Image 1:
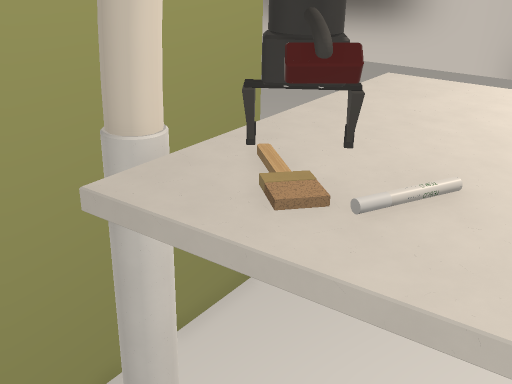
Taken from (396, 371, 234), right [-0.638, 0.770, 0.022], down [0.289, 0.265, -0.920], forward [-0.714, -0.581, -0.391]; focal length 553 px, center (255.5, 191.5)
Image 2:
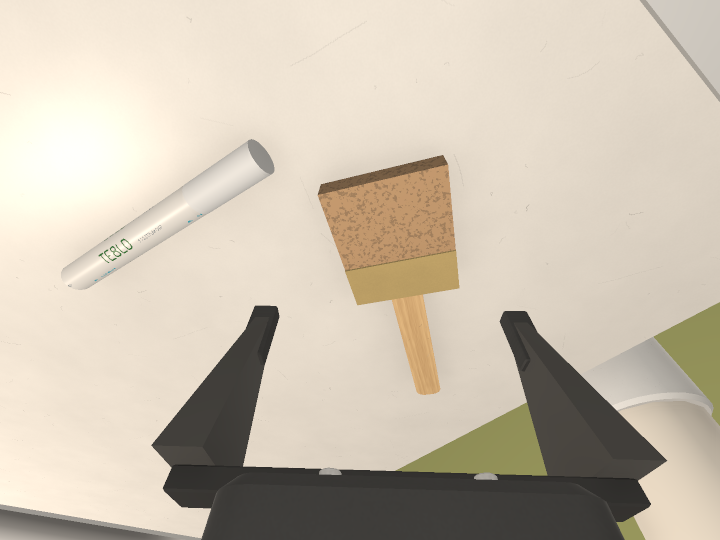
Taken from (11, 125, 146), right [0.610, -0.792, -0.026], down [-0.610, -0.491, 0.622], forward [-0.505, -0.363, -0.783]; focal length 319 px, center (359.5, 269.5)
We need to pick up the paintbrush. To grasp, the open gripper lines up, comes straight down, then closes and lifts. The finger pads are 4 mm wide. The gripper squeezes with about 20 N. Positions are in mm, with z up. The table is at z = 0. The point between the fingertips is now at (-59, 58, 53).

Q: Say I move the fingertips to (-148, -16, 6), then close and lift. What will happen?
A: It's held firmly, and lifts cleanly.
